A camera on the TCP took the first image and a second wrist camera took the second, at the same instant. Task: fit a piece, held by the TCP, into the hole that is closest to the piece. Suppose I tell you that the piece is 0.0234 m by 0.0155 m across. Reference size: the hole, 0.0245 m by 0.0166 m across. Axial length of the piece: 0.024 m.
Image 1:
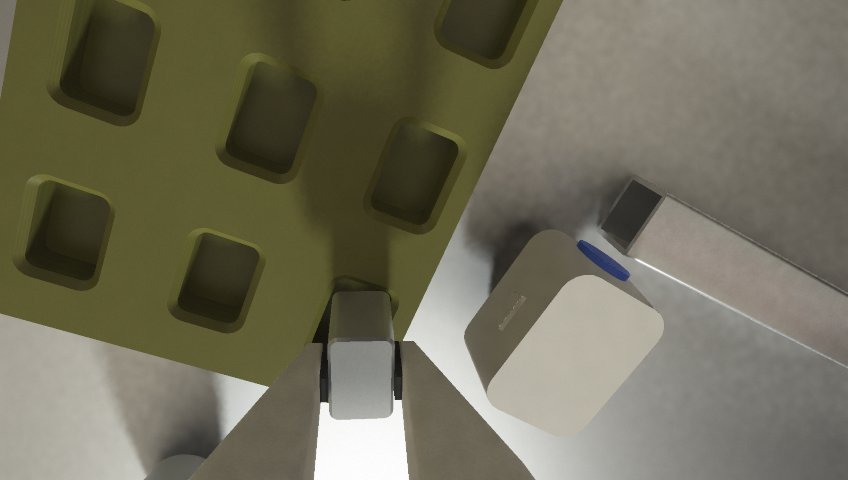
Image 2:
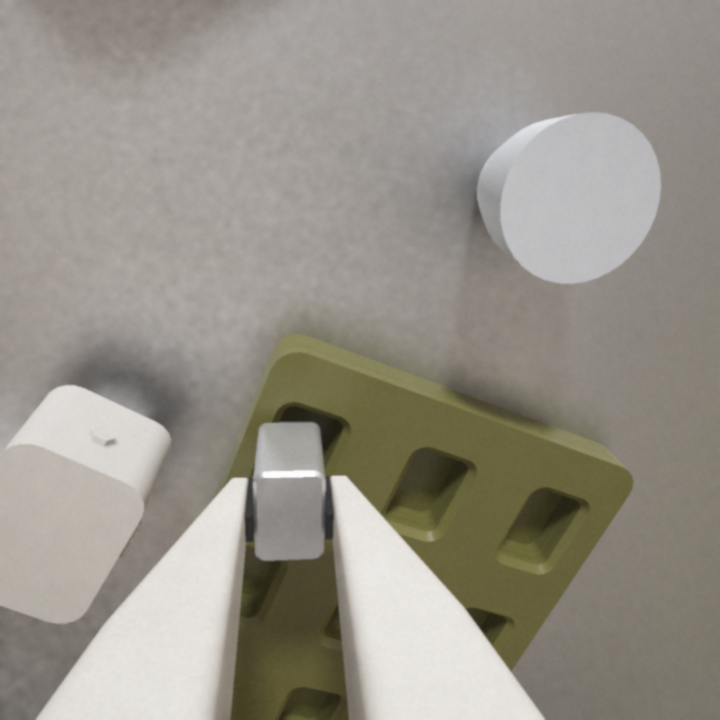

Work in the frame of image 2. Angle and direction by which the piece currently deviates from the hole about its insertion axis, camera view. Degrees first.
21° counterclockwise
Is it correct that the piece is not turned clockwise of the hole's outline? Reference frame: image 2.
Yes
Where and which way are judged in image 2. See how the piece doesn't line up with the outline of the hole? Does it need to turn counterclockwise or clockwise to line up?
clockwise
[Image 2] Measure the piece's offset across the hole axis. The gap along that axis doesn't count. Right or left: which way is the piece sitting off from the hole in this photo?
left
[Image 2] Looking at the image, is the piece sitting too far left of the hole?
Yes
